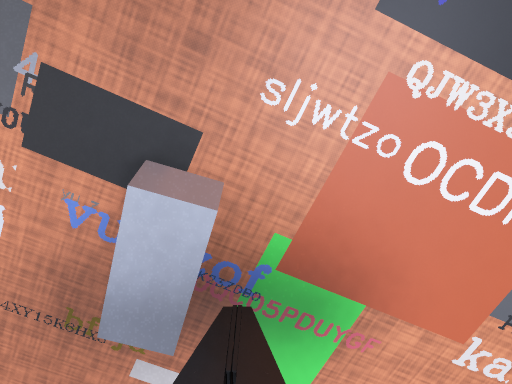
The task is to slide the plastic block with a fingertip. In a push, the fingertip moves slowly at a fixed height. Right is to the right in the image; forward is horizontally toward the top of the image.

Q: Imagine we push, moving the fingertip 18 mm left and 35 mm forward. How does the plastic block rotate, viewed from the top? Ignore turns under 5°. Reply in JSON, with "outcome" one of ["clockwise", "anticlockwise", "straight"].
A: {"outcome": "anticlockwise"}
